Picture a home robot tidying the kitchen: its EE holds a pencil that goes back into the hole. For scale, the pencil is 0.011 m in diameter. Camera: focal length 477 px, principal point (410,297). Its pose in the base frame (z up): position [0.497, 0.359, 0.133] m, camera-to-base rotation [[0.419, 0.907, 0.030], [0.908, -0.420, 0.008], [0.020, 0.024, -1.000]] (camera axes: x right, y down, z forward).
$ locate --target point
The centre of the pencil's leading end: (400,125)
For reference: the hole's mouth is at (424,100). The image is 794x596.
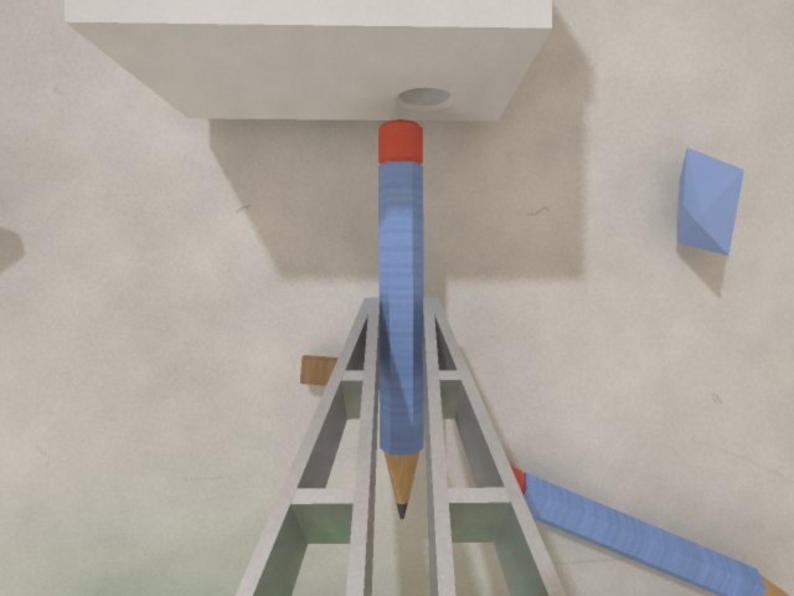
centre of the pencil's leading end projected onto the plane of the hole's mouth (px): (400,107)
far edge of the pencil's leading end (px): (401,131)
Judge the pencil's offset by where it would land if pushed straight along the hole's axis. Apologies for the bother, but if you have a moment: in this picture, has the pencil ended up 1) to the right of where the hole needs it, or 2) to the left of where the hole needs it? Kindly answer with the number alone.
2
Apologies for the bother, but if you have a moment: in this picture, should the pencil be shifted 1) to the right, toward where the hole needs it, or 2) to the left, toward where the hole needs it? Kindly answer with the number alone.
1
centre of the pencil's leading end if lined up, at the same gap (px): (424,119)
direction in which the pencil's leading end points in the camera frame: [0.00, -1.00, -0.04]
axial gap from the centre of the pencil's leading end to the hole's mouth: 4.4 mm
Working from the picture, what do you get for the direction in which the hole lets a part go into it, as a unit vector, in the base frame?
[-0.91, 0.42, 0.00]
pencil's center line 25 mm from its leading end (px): (401,228)
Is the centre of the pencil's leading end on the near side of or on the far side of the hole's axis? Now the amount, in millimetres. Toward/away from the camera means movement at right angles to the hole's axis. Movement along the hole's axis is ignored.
4.4 mm to the far side
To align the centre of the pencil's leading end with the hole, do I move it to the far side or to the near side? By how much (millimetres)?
4.4 mm to the near side
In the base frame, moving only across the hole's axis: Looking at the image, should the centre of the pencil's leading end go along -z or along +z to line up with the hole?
+z
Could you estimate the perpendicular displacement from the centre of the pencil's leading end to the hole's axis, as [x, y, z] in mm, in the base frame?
[2.4, 5.1, 4.5]
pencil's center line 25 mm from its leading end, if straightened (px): (400,228)
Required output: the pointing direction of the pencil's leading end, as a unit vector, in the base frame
[-0.91, 0.42, 0.01]
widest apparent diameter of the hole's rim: 51 px
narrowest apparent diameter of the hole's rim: 20 px
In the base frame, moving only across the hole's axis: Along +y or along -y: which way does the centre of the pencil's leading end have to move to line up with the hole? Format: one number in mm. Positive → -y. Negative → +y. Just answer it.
-5.1
